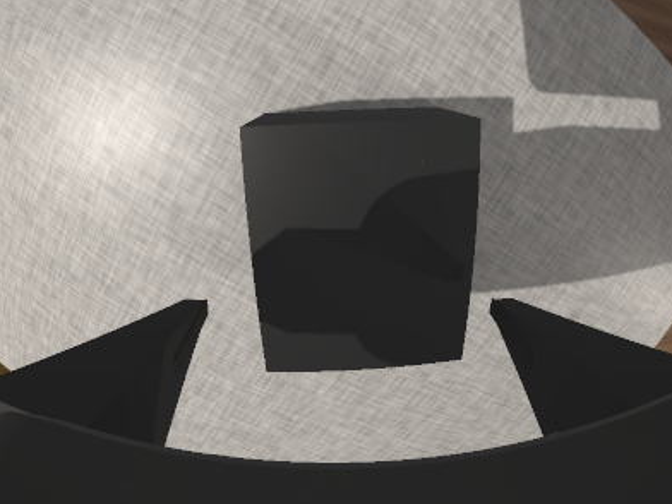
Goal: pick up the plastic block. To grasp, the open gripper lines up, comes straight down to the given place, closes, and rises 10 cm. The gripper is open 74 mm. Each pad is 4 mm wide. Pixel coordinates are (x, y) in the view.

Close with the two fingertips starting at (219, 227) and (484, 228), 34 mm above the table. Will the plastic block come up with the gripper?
Yes
